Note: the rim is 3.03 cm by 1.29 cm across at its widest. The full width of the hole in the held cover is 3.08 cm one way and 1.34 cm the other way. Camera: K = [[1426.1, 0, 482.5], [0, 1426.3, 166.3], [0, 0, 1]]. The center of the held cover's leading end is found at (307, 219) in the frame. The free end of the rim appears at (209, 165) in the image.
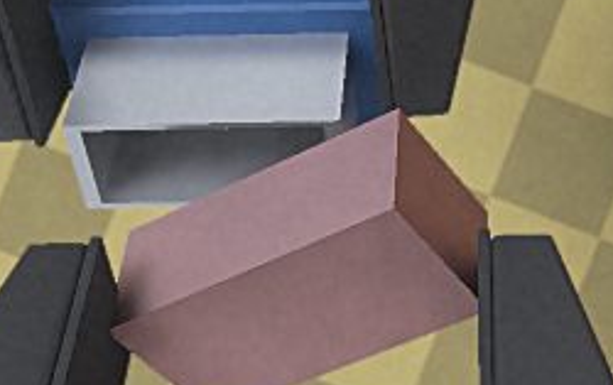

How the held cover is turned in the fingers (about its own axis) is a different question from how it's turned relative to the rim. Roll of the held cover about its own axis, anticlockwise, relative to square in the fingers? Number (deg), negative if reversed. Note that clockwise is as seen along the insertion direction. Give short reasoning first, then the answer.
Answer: Across its leading end, its midline runs from (180, 274) to (445, 159)
Square in the fingers, that would run from (146, 222) to (469, 216)
So it's rolled about 29° anticlockwise
Answer: 29

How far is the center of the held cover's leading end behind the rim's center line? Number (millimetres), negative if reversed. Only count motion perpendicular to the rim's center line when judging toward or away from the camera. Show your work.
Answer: Leading end at (307, 219), rim at (209, 165)
Gap along the axis ≈ 8.7 mm
Pushed straight on, it lands at (313, 162)
Its miss has a component of 18.4 px toward the viewer
Scale that way ≈ 6.35 px/mm
Offset = 18.4 / 6.35 = 2.9 mm
Answer: -2.9

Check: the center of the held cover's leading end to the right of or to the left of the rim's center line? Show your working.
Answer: Leading end at (307, 219), rim at (209, 165)
Gap along the axis ≈ 8.7 mm
Pushed straight on, it lands at (313, 162)
Its miss has a component of 102.5 px to the right
Scale that way ≈ 9.06 px/mm
Offset = 102.5 / 9.06 = 11.3 mm
Answer: right

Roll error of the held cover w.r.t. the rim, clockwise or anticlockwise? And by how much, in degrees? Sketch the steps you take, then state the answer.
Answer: Across its leading end, its midline runs from (180, 274) to (445, 159)
Matched to the rim, that would run from (146, 222) to (469, 216)
So it's rolled about 29° anticlockwise
Answer: anticlockwise, 29 deg
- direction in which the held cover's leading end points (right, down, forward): [-0.01, -0.70, 0.72]
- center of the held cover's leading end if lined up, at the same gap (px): (199, 222)
